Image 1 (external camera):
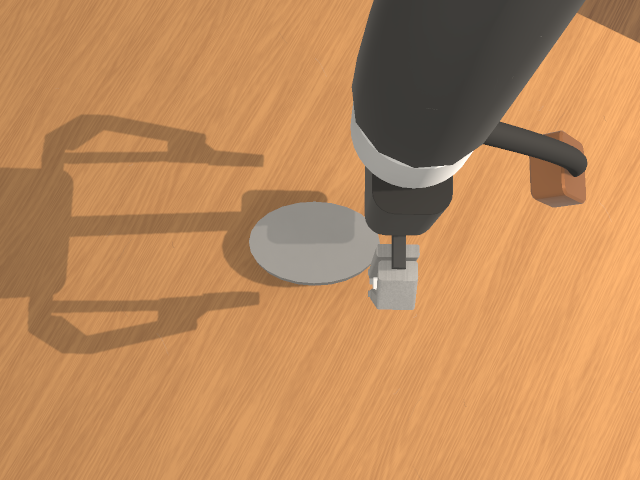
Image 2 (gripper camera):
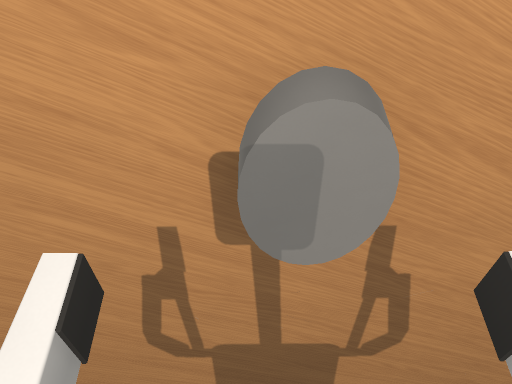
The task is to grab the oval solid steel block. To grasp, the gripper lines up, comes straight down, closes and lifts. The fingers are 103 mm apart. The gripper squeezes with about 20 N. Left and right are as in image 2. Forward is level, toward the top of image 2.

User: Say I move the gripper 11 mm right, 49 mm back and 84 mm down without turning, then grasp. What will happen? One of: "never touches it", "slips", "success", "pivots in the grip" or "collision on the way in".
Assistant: success
